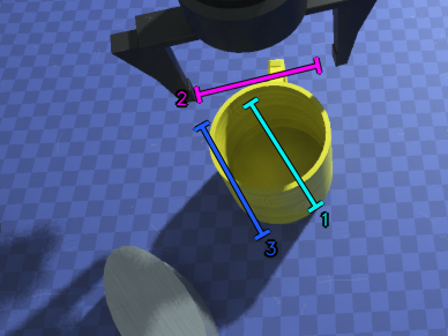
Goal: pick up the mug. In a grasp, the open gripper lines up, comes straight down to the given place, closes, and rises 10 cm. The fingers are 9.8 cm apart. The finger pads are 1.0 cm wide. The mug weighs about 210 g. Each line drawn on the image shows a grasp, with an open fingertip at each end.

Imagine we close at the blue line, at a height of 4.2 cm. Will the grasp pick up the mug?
No
